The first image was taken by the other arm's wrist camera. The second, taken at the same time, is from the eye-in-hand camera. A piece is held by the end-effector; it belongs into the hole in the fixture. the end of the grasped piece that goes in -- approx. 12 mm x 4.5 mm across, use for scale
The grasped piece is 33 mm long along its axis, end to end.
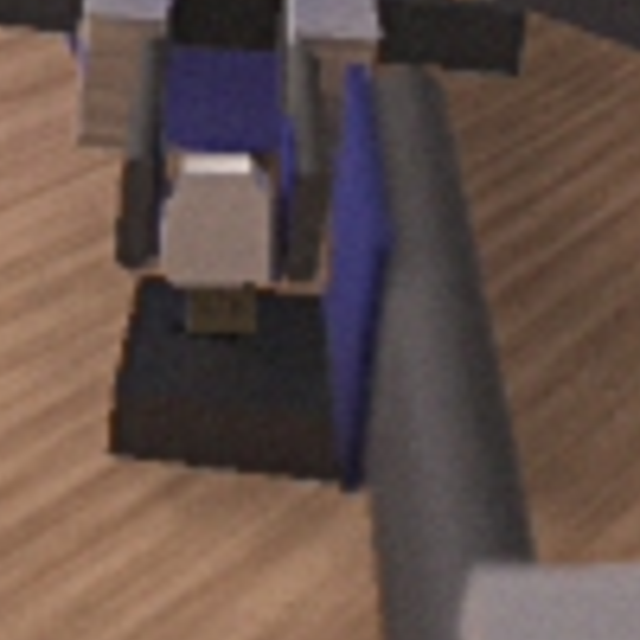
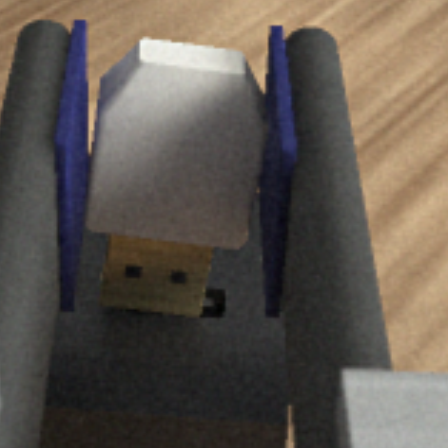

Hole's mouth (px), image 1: (205, 332)
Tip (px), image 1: (221, 325)
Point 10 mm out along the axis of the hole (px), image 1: (210, 283)
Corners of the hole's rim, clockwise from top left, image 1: (171, 320), (241, 329), (239, 344), (168, 335)
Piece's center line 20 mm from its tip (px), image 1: (218, 231)
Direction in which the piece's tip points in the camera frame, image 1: [0.05, 0.86, 0.51]
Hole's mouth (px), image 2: (172, 300)
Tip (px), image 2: (149, 300)
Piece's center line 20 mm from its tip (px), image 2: (173, 160)
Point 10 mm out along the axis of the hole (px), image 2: (174, 237)
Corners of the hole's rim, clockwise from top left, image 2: (122, 282), (226, 289), (224, 318), (118, 311)
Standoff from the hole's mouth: 1 mm
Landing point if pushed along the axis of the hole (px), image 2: (149, 306)
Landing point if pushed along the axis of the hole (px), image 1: (220, 330)

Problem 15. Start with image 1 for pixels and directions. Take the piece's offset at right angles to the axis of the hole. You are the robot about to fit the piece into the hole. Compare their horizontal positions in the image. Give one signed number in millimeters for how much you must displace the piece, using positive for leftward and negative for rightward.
+3 mm

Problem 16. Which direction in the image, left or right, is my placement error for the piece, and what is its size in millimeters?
Right, 3 mm

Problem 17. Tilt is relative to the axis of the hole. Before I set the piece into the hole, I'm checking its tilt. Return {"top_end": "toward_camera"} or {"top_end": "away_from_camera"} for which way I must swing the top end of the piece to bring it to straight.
{"top_end": "away_from_camera"}

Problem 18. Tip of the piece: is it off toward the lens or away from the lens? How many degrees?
Away from the lens, 5°

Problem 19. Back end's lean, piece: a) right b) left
b

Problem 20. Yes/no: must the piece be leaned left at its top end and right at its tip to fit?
no

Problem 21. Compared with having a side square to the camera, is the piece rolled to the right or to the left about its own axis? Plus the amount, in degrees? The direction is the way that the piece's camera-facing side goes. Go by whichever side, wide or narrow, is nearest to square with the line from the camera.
Unclear from this view: somewhere between 16 deg left and 26 deg right. A closer look or another angle would help.

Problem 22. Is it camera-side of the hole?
No.

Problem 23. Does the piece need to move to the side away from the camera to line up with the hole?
No

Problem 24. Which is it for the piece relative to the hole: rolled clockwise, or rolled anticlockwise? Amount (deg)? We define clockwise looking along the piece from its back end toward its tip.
Anticlockwise, 3 deg

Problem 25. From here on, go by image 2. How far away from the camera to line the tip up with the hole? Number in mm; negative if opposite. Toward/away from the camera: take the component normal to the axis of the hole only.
1

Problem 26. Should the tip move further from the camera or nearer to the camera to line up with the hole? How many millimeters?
Further, 1 mm

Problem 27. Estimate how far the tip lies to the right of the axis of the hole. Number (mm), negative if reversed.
-3
